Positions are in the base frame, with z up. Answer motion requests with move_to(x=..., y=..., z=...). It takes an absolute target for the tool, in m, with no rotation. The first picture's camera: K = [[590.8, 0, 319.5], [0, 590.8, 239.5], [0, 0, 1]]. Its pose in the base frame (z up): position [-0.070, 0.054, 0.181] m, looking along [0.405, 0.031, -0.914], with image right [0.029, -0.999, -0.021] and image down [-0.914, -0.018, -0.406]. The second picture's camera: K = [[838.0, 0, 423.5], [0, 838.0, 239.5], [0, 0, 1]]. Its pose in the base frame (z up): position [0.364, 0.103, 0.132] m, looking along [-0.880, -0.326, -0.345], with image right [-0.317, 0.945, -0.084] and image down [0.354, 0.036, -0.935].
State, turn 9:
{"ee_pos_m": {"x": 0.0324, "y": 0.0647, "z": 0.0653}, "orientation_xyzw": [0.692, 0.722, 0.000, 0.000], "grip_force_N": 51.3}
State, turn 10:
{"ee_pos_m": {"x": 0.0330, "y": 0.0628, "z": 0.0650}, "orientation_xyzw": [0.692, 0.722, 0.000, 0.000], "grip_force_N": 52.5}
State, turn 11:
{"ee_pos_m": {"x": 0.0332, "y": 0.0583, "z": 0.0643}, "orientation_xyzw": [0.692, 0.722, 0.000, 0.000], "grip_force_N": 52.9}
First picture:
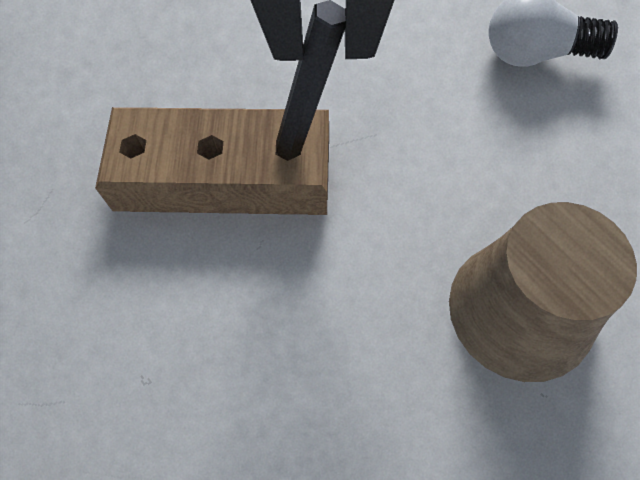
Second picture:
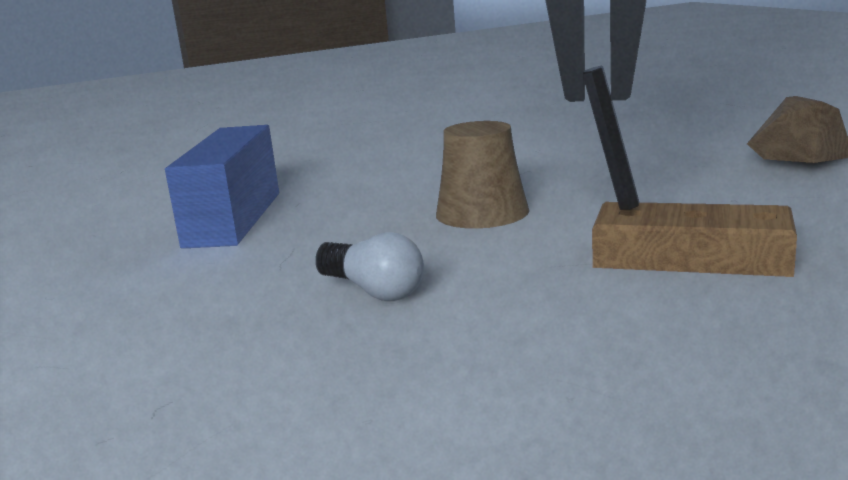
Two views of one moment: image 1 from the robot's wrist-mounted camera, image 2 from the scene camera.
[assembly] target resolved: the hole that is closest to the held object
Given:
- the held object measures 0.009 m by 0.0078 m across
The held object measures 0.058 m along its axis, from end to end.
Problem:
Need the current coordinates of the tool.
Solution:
{"x": 0.0332, "y": 0.0583, "z": 0.0643}

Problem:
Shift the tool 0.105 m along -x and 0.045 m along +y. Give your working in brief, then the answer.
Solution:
Now at {"x": 0.0332, "y": 0.0583, "z": 0.0643}
Move by {"x": -0.1050, "y": 0.0450, "z": 0.0000}
x: 0.0332 - 0.1050 = -0.0718
y: 0.0583 + 0.0450 = 0.1033
z: 0.0643 + 0.0000 = 0.0643
Final answer: move_to(x=-0.0718, y=0.1033, z=0.0643)

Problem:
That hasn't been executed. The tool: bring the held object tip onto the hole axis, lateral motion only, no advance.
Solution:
move_to(x=0.0347, y=0.0583, z=0.0643)

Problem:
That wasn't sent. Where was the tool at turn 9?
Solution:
{"x": 0.0324, "y": 0.0647, "z": 0.0653}
